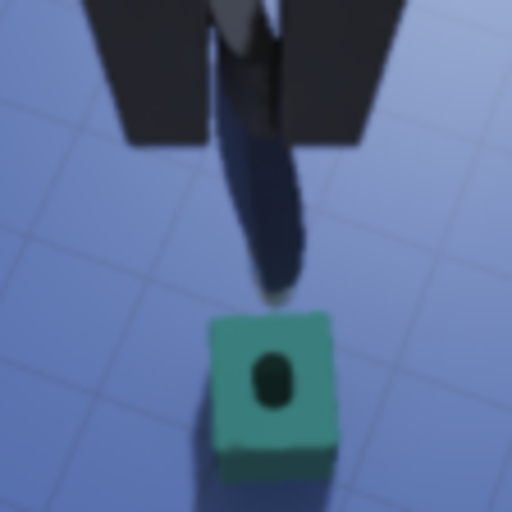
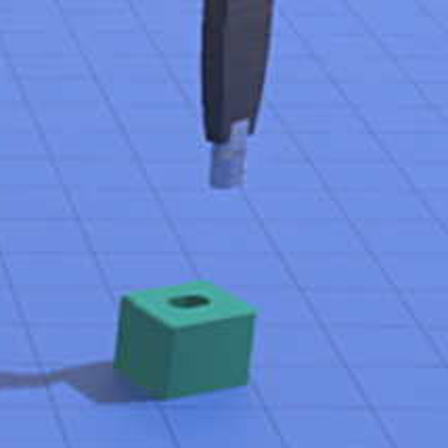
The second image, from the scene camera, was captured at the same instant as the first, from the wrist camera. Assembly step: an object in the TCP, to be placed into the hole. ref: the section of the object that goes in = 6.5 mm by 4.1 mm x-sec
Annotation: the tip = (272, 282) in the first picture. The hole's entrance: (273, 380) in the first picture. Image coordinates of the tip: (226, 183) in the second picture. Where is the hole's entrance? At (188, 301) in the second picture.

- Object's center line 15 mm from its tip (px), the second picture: (232, 91)
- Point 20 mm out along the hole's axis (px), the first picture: (273, 320)
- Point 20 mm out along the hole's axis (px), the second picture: (201, 183)
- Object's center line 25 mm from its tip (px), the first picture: (261, 191)
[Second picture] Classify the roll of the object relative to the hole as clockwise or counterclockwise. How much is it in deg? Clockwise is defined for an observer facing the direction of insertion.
17° counterclockwise
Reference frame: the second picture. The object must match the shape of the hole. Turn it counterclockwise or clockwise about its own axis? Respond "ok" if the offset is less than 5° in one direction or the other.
Clockwise
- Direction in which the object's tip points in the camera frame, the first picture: [0.06, 0.35, 0.94]
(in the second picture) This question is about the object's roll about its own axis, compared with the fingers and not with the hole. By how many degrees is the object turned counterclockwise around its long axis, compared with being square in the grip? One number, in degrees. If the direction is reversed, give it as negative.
20
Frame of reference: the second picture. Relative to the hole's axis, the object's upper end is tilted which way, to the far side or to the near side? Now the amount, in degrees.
1° to the far side
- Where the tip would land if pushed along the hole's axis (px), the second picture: (213, 297)
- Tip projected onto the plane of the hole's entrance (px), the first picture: (271, 343)
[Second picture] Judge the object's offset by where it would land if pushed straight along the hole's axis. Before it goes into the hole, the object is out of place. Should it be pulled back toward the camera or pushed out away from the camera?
Pulled back
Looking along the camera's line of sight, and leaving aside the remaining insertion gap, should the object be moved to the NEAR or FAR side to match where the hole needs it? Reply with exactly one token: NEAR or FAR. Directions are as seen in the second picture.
NEAR
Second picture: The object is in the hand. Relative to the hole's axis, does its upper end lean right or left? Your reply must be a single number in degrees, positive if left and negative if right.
3
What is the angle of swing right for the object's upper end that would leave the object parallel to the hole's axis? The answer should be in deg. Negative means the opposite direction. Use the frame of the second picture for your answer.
3
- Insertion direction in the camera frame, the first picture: [0.01, 0.37, 0.93]
